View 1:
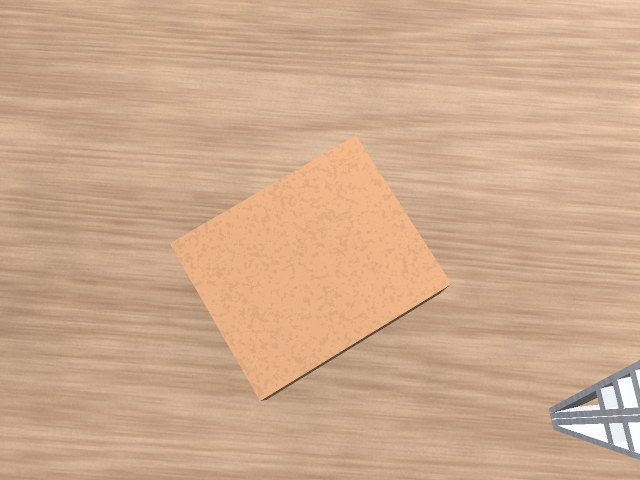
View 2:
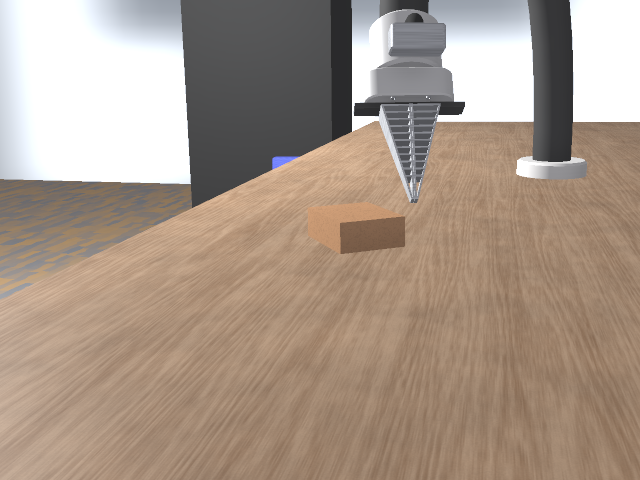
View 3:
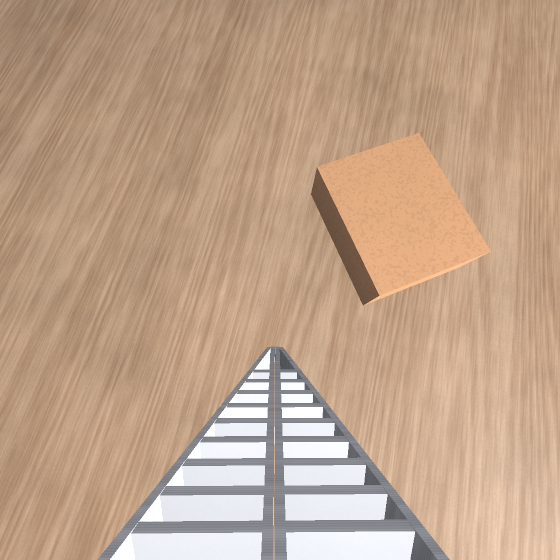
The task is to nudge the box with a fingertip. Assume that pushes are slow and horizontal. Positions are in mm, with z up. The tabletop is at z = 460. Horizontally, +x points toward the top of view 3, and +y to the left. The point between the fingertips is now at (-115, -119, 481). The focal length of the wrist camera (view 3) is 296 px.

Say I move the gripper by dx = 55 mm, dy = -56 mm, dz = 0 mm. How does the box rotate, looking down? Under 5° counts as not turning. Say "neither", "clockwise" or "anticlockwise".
anticlockwise

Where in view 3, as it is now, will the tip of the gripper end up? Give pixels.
(390, 240)
